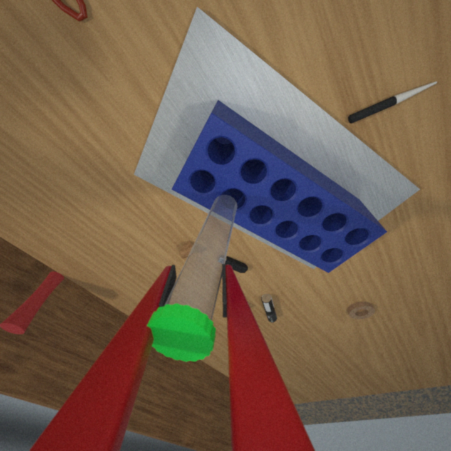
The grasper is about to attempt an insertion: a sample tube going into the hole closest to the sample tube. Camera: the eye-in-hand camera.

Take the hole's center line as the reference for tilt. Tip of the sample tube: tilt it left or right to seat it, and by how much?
Left by 5°

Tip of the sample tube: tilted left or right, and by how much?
Right by 5°

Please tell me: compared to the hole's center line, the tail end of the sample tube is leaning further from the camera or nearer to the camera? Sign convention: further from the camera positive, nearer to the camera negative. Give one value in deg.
-8

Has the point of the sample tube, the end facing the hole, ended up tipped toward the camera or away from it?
Away from it

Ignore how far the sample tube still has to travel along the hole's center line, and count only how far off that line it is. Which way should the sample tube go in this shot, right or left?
It should go right.

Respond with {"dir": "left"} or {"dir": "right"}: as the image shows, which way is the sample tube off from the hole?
{"dir": "left"}

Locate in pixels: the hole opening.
(233, 200)

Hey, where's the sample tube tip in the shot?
(225, 205)

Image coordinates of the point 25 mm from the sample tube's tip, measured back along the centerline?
(220, 218)

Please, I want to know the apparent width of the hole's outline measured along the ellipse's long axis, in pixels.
24 px

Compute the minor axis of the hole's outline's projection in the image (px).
21 px

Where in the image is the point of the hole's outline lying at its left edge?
(221, 199)

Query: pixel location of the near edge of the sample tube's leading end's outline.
(226, 195)

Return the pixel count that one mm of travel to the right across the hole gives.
1.1

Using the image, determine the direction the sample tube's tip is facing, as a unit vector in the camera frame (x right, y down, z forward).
[0.13, -0.47, 0.87]

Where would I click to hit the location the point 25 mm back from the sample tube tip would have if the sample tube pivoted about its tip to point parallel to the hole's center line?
(223, 222)

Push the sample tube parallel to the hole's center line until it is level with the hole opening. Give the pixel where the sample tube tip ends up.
(225, 200)

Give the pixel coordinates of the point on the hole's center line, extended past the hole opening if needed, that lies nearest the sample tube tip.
(232, 205)

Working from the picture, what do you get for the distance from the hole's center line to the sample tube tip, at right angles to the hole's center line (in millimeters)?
6.5 mm
